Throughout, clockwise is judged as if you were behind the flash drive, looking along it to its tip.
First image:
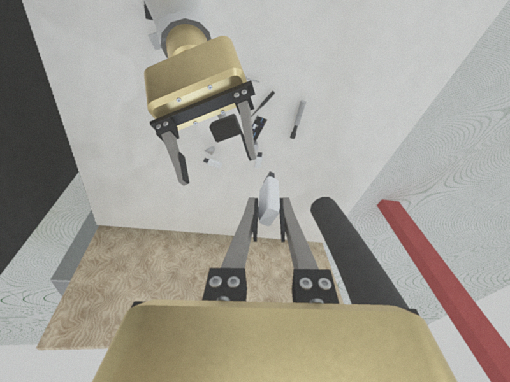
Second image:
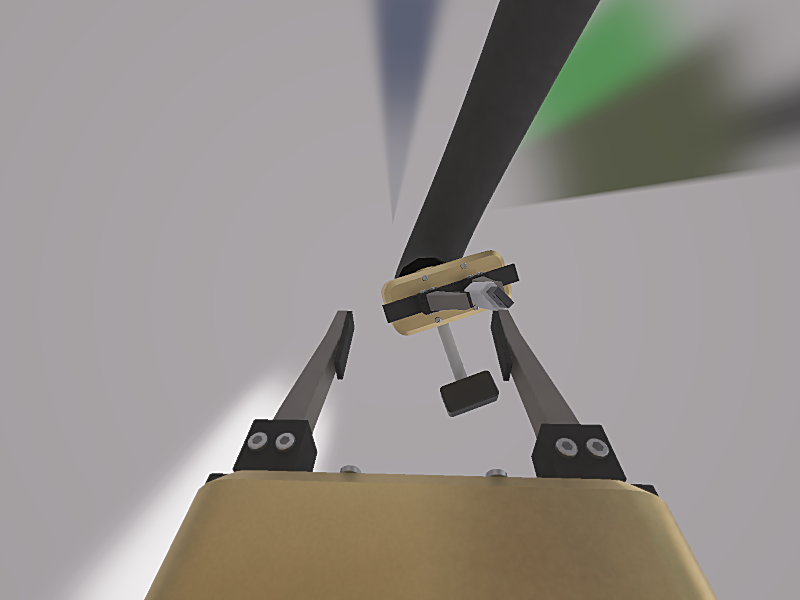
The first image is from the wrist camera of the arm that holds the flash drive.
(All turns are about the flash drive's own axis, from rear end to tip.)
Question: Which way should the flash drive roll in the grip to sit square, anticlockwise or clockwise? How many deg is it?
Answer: 27° anticlockwise
